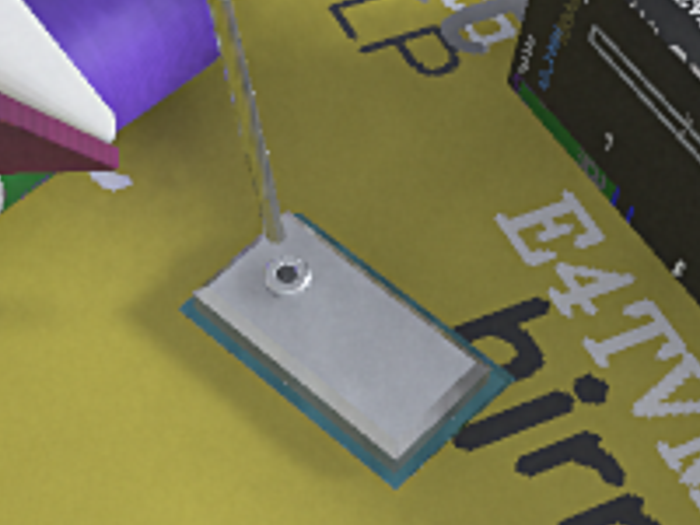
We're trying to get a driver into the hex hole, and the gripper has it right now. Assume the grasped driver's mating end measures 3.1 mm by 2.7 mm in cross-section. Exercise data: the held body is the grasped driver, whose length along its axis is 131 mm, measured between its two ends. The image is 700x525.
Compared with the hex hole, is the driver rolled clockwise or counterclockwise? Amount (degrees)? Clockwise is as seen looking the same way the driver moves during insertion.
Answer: Hard to tell from this view: probably between 28° clockwise and 21° counterclockwise. A closer look or another angle would help.
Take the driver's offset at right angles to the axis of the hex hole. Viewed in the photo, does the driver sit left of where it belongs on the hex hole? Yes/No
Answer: Yes
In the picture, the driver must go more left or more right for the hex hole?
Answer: More right
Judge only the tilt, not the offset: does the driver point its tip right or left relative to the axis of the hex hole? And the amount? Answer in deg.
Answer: Right, 8°
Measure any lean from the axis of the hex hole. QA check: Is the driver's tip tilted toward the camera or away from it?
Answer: The tip is tilted 9° toward the camera.
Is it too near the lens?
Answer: No
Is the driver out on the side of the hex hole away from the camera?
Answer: Yes
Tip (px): [276, 238]
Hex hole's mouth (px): [286, 273]
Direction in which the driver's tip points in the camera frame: [0.17, 0.61, 0.78]
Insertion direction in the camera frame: [0.02, 0.48, 0.87]
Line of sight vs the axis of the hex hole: 33°
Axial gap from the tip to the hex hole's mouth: 6.8 mm
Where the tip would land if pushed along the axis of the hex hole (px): [277, 263]
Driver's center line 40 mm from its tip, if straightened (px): [271, 61]
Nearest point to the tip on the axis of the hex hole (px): [286, 248]
